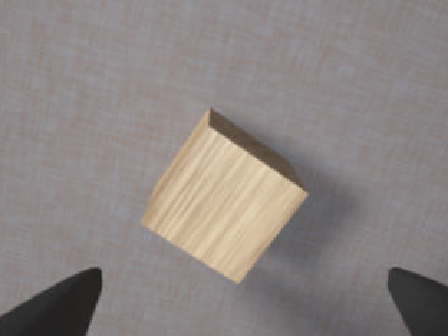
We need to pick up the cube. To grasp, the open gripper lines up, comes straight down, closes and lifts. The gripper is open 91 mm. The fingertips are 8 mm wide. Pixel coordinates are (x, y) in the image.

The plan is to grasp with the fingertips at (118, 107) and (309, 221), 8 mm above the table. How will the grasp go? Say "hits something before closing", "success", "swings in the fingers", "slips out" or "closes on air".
success
